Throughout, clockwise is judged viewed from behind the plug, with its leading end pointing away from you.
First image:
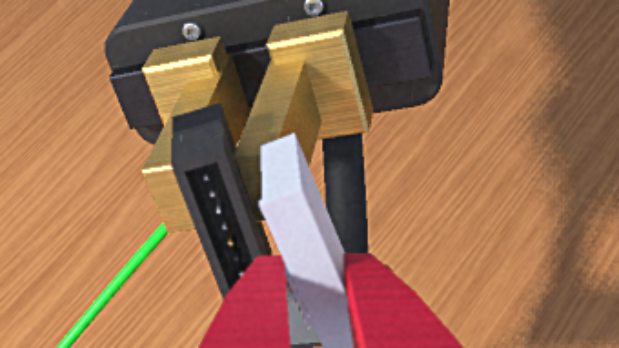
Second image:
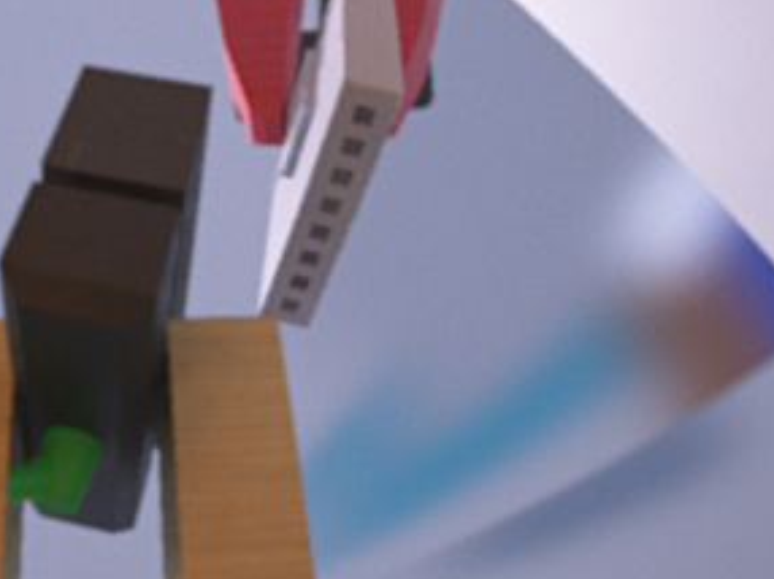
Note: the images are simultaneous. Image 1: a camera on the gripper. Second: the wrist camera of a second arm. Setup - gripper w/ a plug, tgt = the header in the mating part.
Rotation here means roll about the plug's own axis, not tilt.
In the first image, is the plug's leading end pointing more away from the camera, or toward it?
Away

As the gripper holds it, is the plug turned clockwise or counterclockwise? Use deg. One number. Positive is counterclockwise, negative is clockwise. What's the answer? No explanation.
21

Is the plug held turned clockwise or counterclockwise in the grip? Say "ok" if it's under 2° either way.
Counterclockwise
